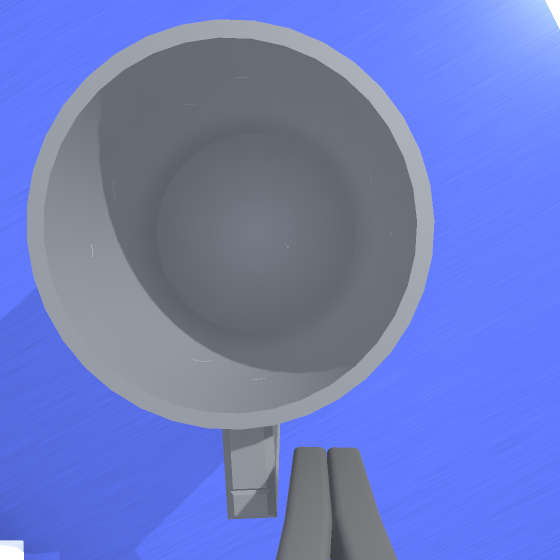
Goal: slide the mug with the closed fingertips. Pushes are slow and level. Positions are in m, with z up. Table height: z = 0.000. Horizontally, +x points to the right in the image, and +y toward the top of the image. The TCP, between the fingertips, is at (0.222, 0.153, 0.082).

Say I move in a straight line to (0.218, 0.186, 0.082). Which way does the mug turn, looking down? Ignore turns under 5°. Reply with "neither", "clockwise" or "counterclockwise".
counterclockwise

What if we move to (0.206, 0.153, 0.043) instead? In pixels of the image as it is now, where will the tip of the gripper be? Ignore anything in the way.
(265, 418)

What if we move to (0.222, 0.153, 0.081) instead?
(325, 470)

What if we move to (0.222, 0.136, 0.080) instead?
(324, 538)

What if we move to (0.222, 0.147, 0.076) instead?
(323, 485)

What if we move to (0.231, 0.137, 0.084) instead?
(363, 540)

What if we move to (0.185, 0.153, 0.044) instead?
(198, 417)

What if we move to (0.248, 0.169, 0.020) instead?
(386, 351)
